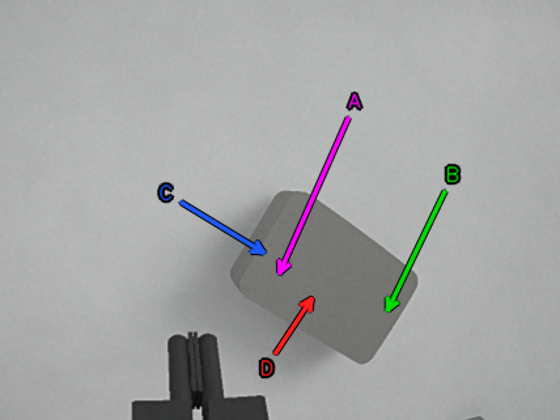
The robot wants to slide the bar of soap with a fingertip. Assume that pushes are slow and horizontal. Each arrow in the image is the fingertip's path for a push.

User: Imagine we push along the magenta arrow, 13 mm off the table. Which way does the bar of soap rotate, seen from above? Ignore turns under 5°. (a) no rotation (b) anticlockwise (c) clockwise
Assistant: b
